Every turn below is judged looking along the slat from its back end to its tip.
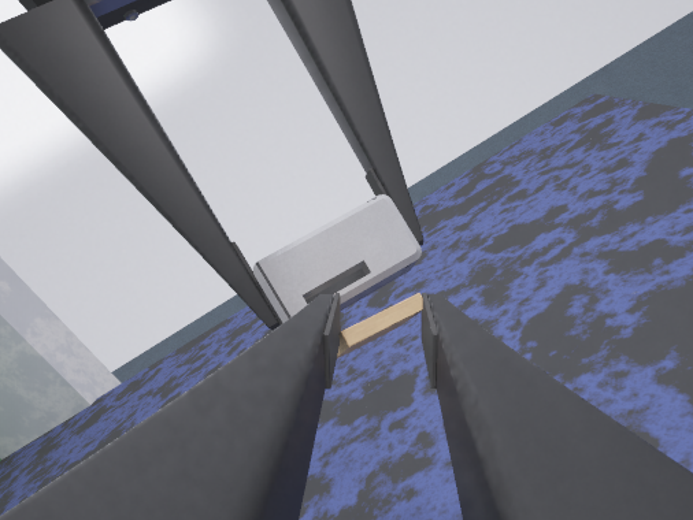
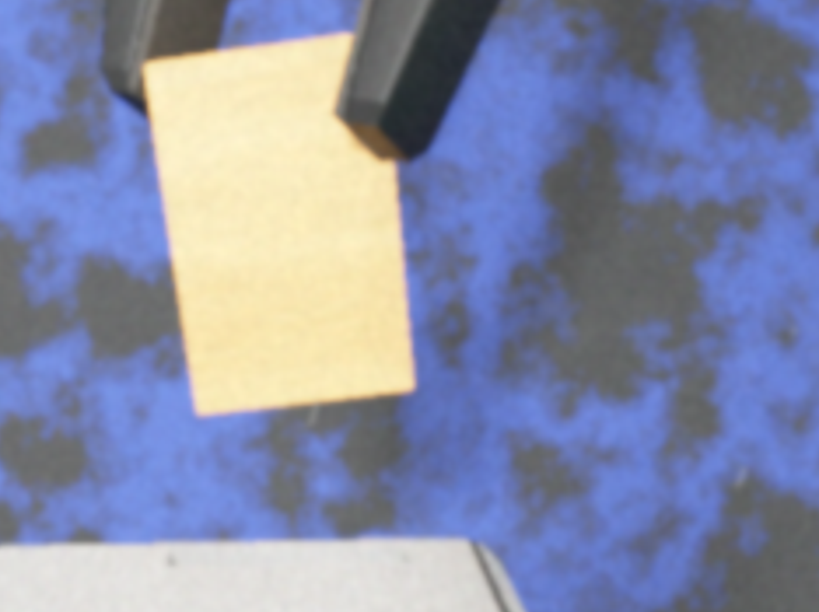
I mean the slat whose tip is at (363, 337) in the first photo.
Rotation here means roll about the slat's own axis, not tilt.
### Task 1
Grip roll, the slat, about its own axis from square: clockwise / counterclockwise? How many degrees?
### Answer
counterclockwise, 28°

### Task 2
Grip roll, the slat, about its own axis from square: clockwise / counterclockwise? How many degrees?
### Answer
counterclockwise, 28°
